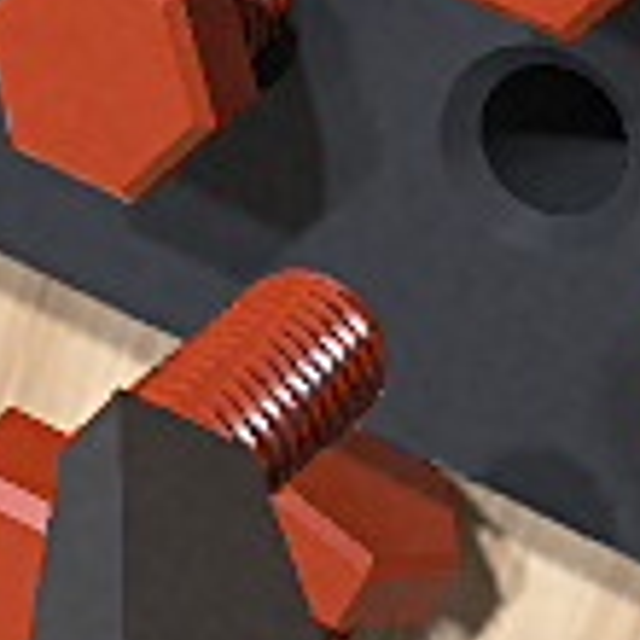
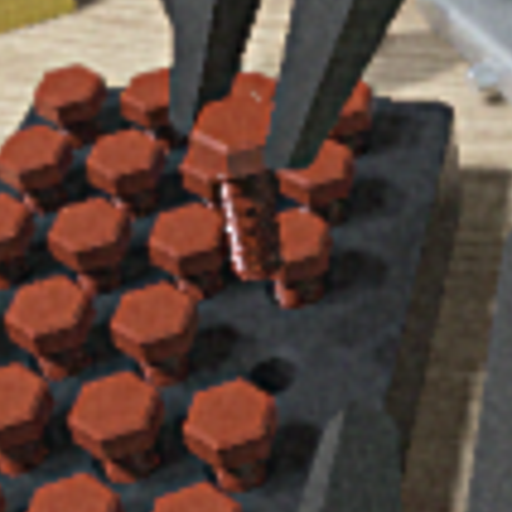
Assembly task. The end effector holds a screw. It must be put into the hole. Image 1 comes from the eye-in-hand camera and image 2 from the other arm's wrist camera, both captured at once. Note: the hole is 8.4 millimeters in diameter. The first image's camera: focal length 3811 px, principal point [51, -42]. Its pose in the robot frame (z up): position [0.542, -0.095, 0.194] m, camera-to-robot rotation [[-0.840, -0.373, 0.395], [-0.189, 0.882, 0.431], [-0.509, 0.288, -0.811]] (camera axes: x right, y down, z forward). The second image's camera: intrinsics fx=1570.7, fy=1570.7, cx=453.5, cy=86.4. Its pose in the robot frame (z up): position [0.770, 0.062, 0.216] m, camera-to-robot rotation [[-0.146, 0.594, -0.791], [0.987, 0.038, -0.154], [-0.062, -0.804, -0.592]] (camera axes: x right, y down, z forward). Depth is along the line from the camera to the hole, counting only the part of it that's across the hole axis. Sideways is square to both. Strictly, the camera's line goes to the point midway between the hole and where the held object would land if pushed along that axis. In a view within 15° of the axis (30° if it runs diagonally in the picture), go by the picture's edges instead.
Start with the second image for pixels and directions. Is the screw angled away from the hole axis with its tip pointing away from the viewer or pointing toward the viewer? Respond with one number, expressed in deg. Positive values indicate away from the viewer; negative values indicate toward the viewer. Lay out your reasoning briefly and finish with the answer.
If it were straight, the screw would be seen about 48° from end-on
It's seen about 48° from end-on
Its rear end leans 48 - 48 = 0°
Final answer: 0
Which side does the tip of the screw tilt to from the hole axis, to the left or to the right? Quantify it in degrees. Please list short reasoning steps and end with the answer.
Tip at [259, 264]
20 mm back along its center line: [244, 166]
If it were straight, that would be at [241, 166]
The difference has a component of 3.4 px to the right
At about 6.75 px/mm, that's 3.4 / 6.75 = 0.5 mm
Its rear end leans asin(0.5 / 20) = 1° that way, so its tip points to the left
Final answer: Left, 1°
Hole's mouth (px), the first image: [541, 150]
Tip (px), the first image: [314, 344]
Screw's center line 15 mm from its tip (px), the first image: [156, 479]
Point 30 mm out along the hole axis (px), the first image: [271, 368]
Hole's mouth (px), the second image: [271, 369]
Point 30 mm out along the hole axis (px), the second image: [246, 235]
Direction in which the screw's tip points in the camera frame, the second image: [0.04, 0.80, 0.59]
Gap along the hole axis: 24.2 mm
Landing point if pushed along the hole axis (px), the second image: [279, 372]
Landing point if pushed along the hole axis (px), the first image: [527, 170]
